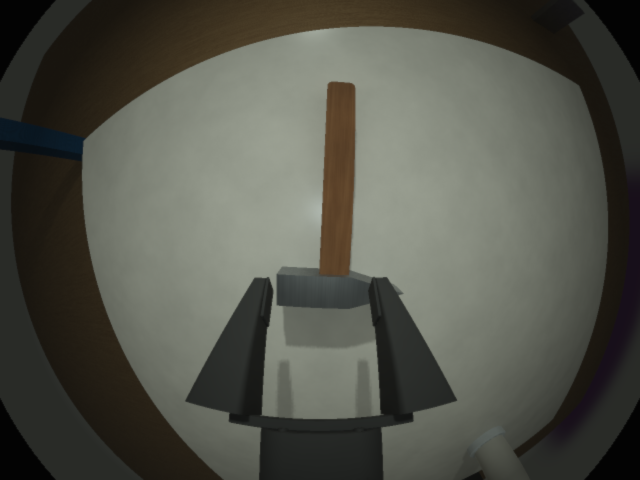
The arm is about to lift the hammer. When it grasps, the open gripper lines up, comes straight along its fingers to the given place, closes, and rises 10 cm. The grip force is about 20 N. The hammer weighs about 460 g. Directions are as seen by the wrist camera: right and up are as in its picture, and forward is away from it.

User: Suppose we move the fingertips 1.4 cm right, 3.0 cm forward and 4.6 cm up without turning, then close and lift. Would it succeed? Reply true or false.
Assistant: true

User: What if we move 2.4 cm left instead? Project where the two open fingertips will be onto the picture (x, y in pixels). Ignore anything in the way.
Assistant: [238, 282] and [334, 284]
